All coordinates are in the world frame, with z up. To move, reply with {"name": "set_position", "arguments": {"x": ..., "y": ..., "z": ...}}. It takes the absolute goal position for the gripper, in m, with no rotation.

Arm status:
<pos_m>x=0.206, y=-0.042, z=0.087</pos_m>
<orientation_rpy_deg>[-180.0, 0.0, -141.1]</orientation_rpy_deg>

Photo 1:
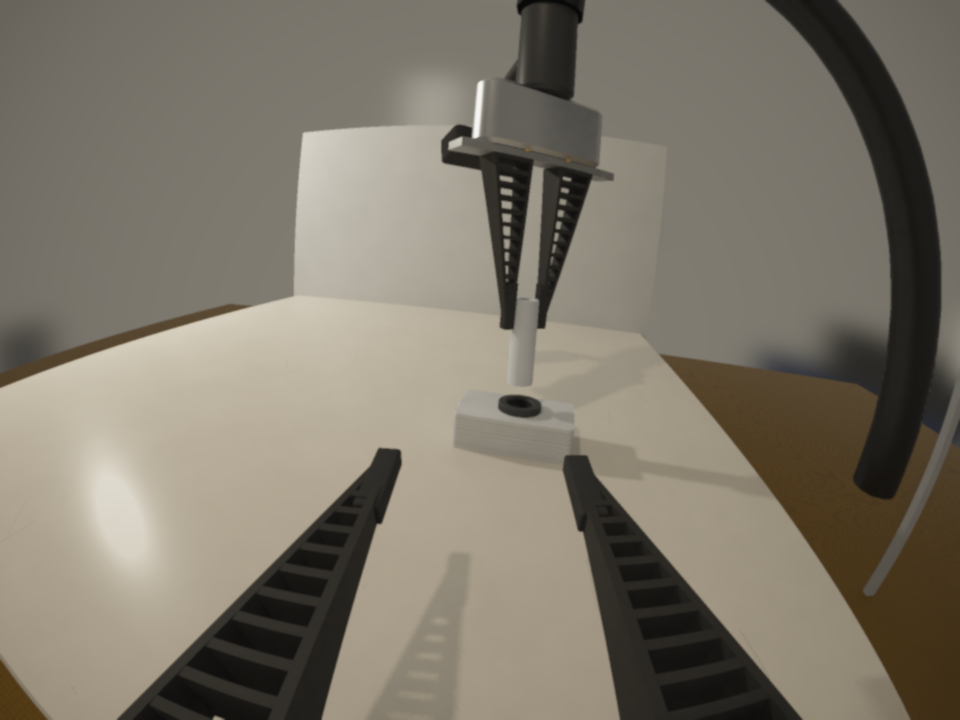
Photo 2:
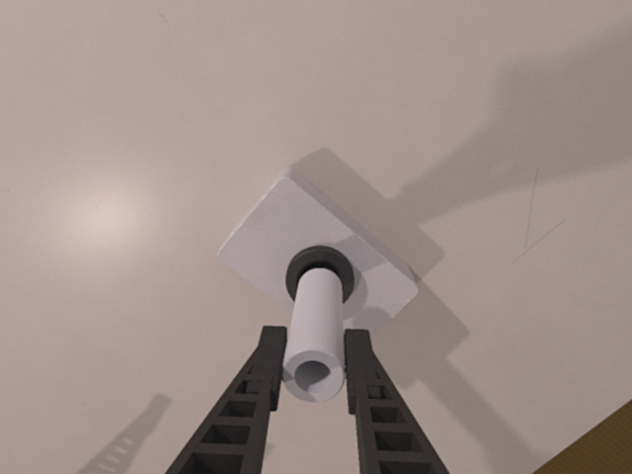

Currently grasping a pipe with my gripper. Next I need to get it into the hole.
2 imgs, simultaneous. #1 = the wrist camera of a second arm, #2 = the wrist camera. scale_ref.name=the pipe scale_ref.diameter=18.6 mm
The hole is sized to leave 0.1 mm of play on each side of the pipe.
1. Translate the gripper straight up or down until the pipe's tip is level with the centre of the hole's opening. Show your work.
Now at x=0.206, y=-0.042, z=0.087
Move by x=0.000, y=0.000, z=-0.014
x: 0.206 + 0.000 = 0.206
y: -0.042 + 0.000 = -0.042
z: 0.087 - 0.014 = 0.073
So: {"name": "set_position", "arguments": {"x": 0.206, "y": -0.042, "z": 0.073}}
